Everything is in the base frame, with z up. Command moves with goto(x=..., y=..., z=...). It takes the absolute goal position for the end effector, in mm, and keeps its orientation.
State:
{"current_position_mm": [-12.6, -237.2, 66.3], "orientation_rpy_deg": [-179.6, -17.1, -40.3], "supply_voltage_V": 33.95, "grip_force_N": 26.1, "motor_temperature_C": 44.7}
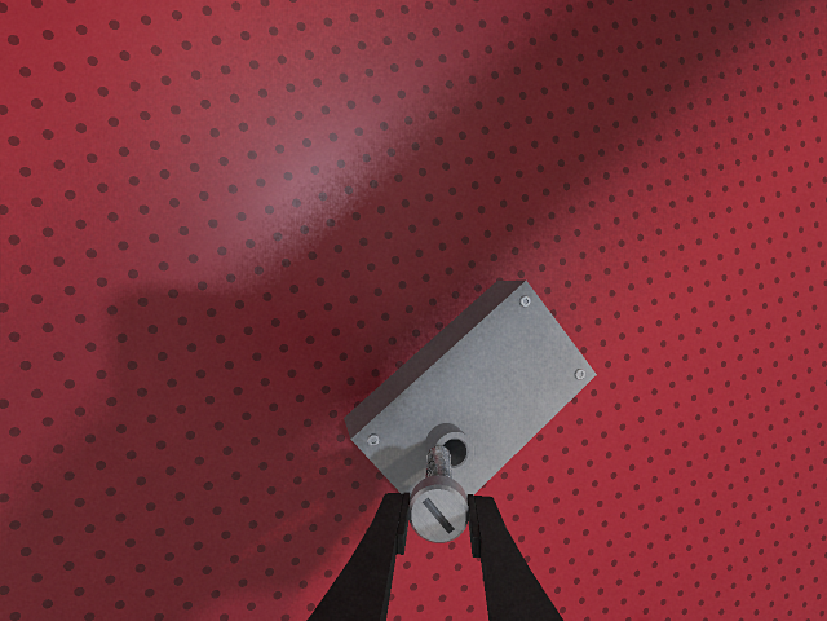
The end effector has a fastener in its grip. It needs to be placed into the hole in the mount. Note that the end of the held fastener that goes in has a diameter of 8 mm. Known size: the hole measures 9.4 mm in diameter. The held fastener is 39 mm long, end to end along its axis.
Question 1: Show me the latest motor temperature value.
44.7 C

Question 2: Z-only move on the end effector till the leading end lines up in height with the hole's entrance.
goto(x=-12.6, y=-237.2, z=65.1)
